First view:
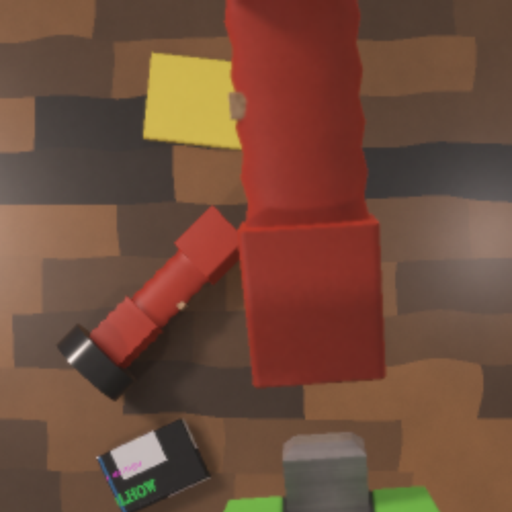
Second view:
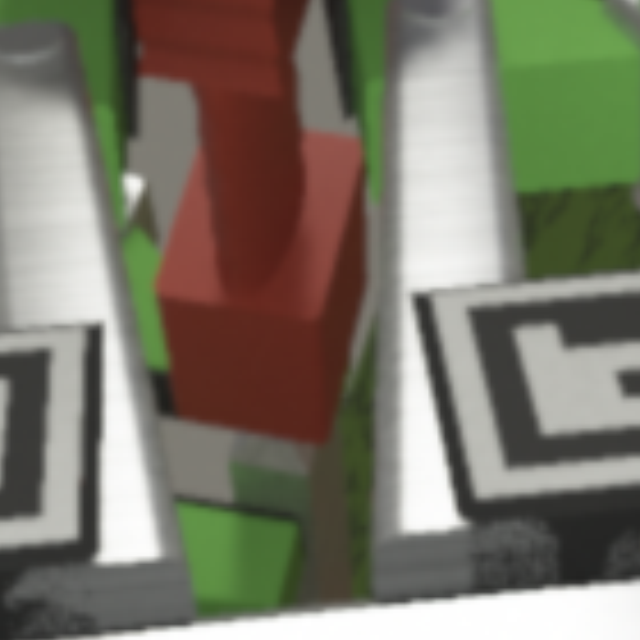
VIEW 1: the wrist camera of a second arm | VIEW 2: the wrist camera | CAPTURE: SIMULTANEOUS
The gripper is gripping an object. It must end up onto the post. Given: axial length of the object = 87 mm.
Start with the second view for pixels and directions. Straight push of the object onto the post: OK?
Yes. It's lined up and straight, so guide it straight on.
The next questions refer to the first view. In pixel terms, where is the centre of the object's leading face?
[319, 372]
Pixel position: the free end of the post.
[323, 438]
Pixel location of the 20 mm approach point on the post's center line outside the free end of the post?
[313, 313]
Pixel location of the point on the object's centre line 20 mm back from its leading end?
[309, 238]
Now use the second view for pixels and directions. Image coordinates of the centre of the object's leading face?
[275, 345]
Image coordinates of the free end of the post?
[282, 400]
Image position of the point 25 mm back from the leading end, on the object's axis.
[259, 195]
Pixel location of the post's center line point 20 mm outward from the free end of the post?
[270, 292]
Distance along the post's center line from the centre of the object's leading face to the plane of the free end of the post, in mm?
10.8 mm
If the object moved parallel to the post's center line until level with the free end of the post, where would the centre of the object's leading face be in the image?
[281, 402]
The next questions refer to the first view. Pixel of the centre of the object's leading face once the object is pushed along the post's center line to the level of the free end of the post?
[324, 437]
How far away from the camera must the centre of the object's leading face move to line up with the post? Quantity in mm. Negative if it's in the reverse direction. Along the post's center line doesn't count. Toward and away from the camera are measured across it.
0.0
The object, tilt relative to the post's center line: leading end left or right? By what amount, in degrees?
0°
